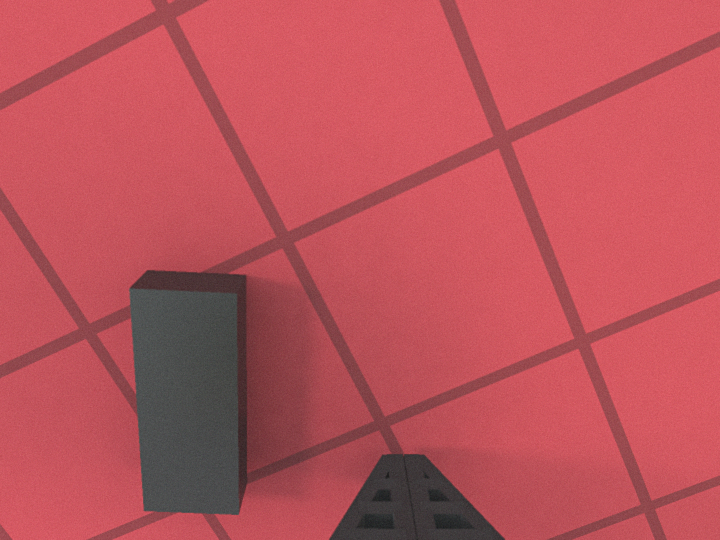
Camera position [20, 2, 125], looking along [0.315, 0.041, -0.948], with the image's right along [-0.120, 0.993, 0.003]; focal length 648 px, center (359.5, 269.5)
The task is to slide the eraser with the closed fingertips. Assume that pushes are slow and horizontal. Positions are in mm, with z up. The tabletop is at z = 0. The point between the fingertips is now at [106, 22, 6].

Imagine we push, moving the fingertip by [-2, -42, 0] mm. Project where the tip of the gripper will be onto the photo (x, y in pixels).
[210, 451]

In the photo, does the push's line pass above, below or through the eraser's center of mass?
Below it

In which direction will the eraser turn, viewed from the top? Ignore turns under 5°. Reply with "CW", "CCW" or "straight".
CW
